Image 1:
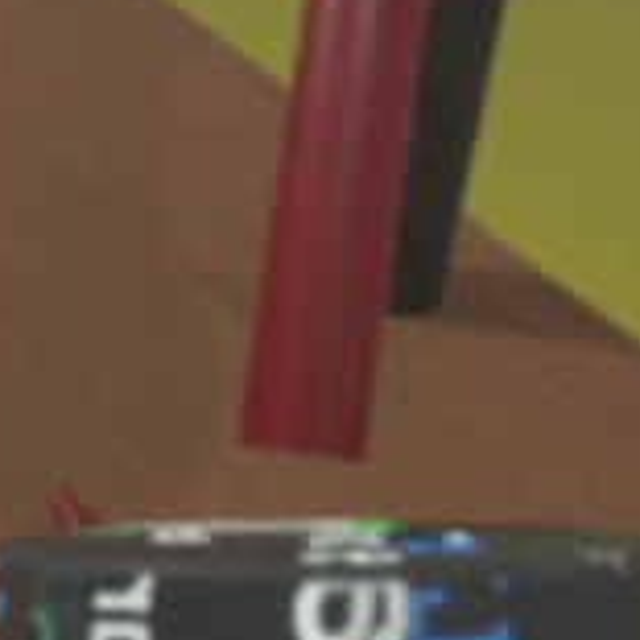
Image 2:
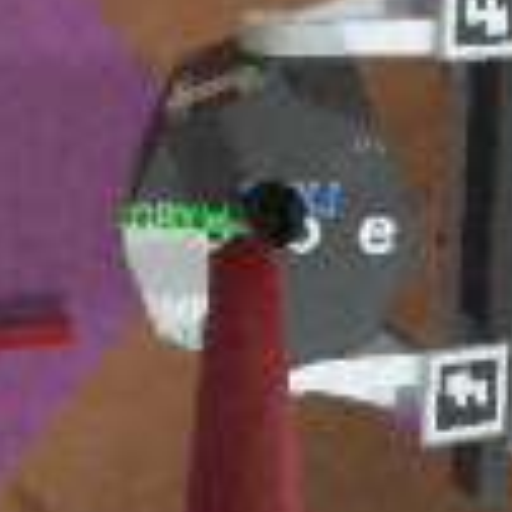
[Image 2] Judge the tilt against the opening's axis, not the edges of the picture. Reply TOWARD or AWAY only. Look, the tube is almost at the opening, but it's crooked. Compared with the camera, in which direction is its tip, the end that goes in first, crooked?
AWAY

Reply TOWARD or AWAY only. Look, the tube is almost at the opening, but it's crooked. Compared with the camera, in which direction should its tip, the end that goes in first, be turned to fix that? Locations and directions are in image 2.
TOWARD

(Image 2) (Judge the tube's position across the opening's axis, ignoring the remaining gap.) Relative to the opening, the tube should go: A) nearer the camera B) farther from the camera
A

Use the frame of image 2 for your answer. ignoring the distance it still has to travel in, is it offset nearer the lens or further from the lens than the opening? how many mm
further from the lens, 6.0 mm

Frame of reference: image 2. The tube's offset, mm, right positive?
-4.7 mm
